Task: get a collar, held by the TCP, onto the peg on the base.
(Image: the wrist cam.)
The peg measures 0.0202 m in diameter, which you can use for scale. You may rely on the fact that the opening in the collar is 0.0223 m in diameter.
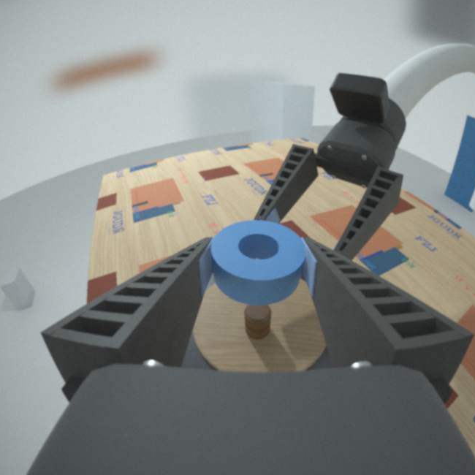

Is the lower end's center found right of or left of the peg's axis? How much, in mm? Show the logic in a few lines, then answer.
Lower end at [256, 271], peg at [257, 310]
Gap along the axis ≈ 46.0 mm
Pushed straight on, it lands at [256, 317]
Its miss has a component of 0.9 px left
Scale that way ≈ 1.38 px/mm
Offset = 0.9 / 1.38 = 0.7 mm
Answer: left, 0.7 mm
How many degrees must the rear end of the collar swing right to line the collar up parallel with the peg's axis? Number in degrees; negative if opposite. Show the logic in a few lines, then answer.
Lower end at [256, 271]
10 mm back along its center line: [257, 258]
If it were straight, that would be at [256, 258]
The difference has a component of 0.9 px right
At about 1.78 px/mm, that's 0.9 / 1.78 = 0.5 mm
Its rear end leans asin(0.5 / 10) = 3° that way, so its lower end points left
Answer: -3
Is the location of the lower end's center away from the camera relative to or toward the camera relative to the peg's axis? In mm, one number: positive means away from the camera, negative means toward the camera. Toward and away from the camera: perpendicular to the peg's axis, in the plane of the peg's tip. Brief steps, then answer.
Lower end at [256, 271], peg at [257, 310]
Gap along the axis ≈ 46.0 mm
Pushed straight on, it lands at [256, 317]
Its miss has a component of 6.7 px toward the camera
Scale that way ≈ 1.1 px/mm
Offset = 6.7 / 1.1 = 6.1 mm
Answer: -6.1
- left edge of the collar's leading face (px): [213, 269]
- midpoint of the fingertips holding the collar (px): [257, 251]
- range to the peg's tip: 19.0 cm
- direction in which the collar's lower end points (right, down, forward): [-0.05, 0.76, 0.64]
